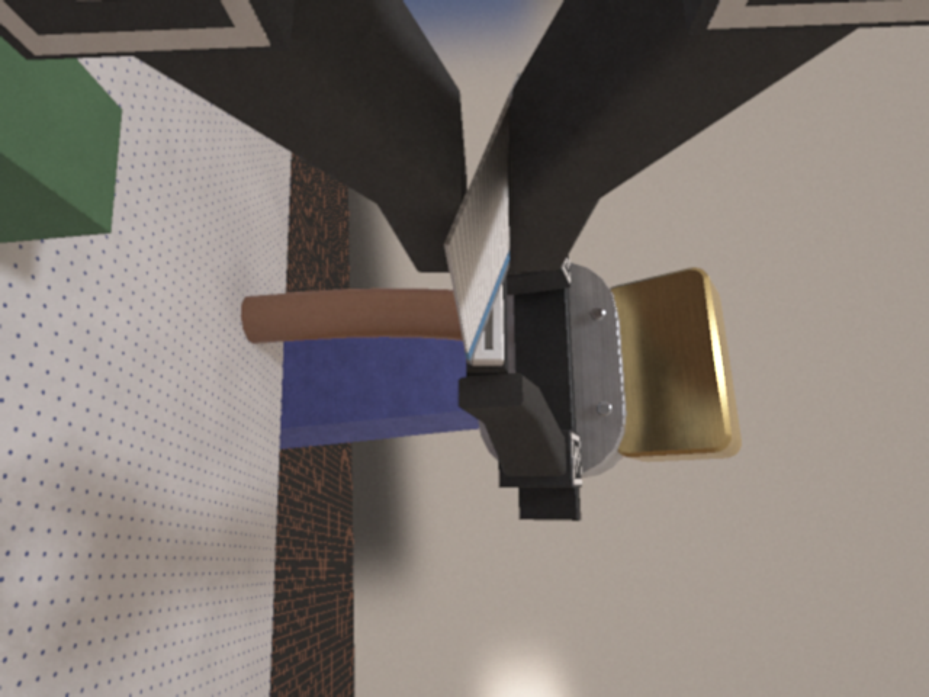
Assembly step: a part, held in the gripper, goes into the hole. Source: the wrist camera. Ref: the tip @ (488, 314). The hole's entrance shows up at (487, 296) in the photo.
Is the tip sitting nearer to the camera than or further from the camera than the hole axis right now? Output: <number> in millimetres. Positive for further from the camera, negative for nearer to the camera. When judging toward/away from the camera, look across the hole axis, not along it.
-4.9
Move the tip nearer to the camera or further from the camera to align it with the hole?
Further
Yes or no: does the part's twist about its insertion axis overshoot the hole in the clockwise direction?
Yes
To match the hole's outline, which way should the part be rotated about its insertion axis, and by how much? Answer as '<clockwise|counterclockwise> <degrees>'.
counterclockwise 21.3
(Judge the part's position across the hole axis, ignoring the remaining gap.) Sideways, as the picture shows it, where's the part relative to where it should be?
Too far right
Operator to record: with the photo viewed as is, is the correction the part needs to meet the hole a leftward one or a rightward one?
Leftward
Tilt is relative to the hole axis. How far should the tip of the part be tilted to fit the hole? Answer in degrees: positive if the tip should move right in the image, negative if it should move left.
-3.0°
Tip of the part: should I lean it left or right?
Left.
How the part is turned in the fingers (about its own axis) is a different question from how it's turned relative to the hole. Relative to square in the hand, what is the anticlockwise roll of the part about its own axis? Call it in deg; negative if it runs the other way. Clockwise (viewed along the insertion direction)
-21.3
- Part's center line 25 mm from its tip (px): (487, 269)
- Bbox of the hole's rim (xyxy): [482, 246, 492, 349]
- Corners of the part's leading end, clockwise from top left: (504, 267), (508, 268), (470, 363), (467, 362)
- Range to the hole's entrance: 12.1 cm
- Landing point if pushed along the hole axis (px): (487, 317)
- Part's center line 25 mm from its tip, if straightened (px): (494, 269)
